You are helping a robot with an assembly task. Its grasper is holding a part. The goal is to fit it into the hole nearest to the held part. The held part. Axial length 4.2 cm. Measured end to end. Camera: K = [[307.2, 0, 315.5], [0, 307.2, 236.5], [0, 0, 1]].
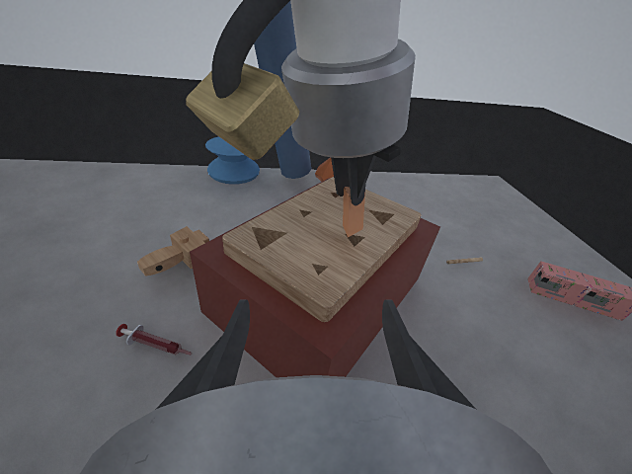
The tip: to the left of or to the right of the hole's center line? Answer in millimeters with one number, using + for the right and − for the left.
-4.8
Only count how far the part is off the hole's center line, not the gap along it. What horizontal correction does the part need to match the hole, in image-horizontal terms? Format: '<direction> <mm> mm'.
right 4.8 mm
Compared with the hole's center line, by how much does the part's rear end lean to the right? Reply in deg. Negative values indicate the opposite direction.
-8
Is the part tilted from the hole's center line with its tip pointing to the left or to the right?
right
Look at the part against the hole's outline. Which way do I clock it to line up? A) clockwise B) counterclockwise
B
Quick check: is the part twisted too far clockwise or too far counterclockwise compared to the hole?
clockwise
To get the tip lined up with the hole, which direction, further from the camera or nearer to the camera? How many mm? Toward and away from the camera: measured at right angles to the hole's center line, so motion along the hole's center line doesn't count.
1.8 mm nearer
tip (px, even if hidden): x=351, y=231
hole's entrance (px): x=354, y=239
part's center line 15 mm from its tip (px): x=351, y=217
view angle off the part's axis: 55°
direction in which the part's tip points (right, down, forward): [0.04, 0.81, 0.58]
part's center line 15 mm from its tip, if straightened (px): x=354, y=217
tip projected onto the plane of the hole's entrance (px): x=349, y=236
